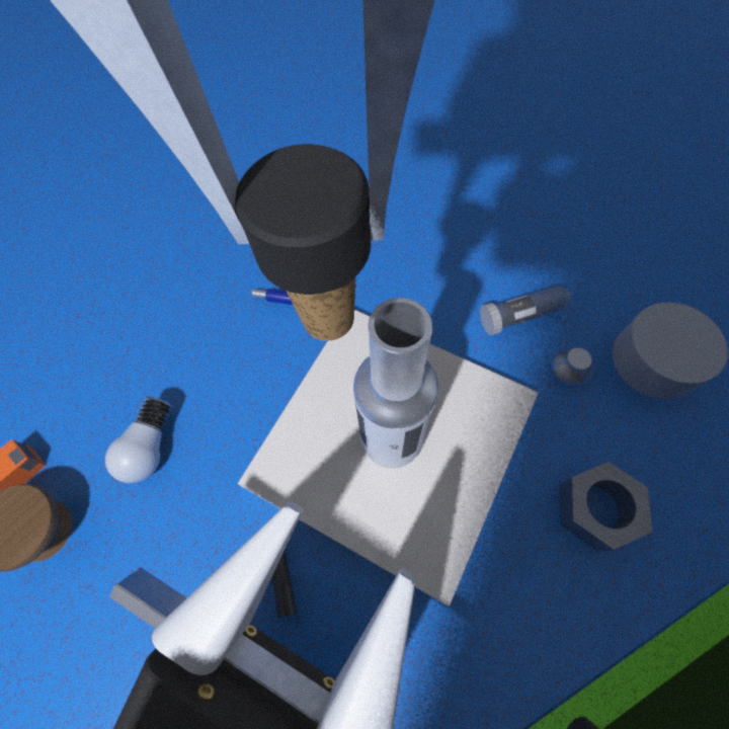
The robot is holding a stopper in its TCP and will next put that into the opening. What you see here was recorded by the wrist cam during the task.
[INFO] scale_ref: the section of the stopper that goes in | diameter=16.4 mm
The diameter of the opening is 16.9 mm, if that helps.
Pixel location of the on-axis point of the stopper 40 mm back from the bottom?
(304, 203)
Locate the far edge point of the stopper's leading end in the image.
(328, 296)
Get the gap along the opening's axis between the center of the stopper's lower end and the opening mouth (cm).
3.0 cm
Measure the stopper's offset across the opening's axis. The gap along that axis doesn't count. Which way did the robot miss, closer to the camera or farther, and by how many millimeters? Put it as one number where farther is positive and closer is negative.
-14 mm
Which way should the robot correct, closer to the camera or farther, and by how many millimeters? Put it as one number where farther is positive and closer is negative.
+14 mm
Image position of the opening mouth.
(400, 324)
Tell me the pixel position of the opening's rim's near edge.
(402, 347)
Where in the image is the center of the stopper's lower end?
(328, 318)
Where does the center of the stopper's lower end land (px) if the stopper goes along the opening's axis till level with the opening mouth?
(338, 366)
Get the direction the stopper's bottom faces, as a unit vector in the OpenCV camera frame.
[0.04, 0.41, 0.91]
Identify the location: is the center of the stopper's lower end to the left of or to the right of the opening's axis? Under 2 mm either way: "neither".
Left
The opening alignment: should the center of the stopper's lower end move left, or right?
Right
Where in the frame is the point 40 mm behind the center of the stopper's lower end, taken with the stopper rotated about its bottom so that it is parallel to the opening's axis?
(304, 203)
